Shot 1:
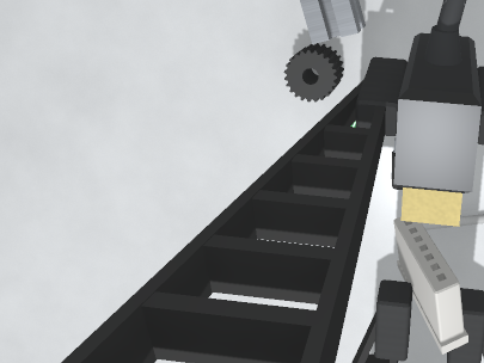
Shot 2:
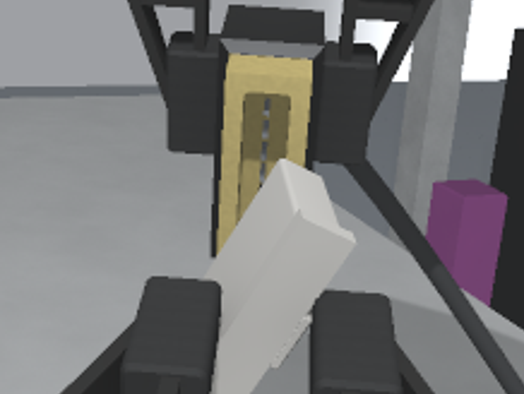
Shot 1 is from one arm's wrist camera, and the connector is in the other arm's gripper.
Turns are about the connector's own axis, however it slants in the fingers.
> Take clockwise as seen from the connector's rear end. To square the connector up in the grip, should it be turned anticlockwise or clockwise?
Anticlockwise
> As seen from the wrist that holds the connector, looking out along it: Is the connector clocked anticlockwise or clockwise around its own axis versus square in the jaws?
Clockwise
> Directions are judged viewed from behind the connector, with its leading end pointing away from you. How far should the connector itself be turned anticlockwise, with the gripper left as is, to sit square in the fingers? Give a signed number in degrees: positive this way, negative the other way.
27
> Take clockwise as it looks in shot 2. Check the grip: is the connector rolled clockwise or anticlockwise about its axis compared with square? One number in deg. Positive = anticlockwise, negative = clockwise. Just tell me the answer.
-27
